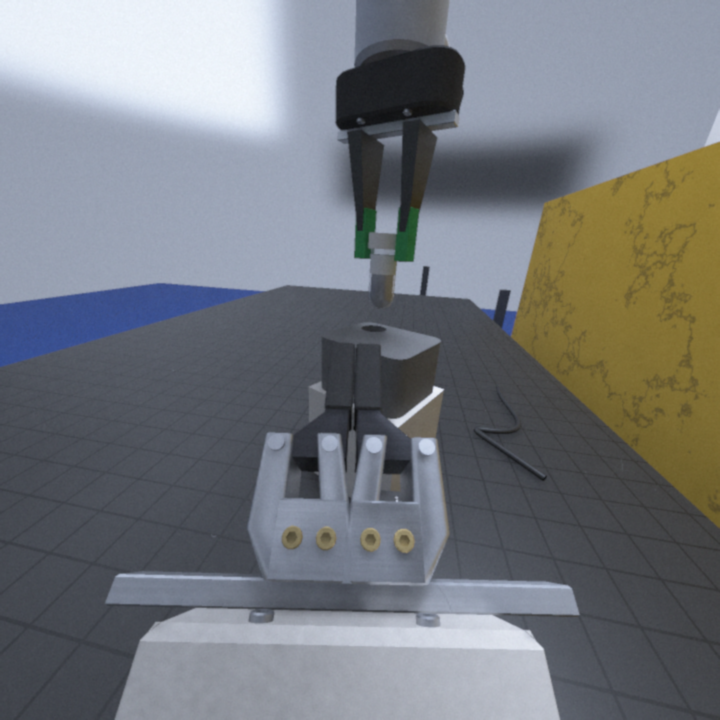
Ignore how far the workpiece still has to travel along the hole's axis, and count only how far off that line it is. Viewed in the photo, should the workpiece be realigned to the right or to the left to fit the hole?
Left
